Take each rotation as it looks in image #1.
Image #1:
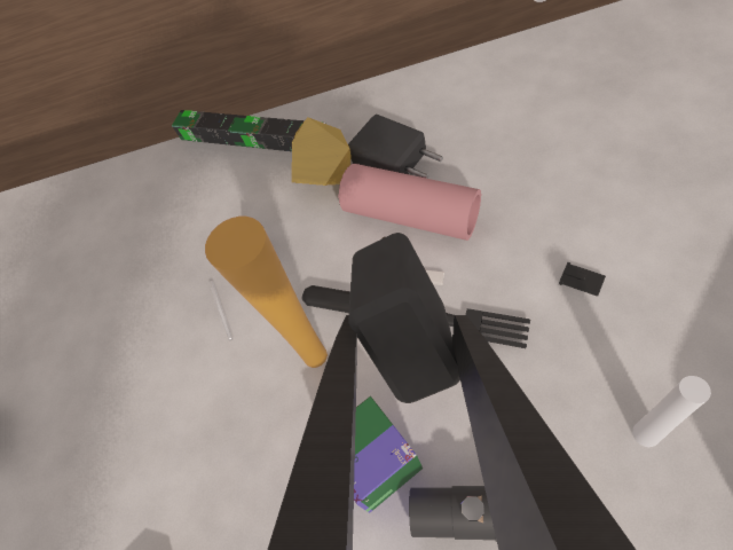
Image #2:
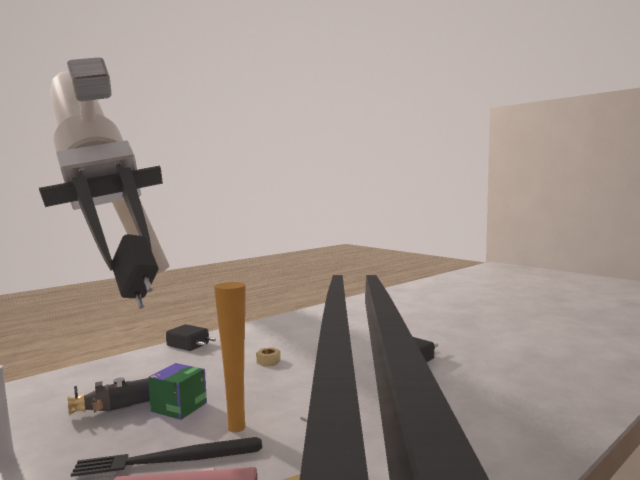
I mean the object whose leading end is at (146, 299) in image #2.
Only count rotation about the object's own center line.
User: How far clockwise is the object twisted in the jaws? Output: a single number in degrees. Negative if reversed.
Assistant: -28
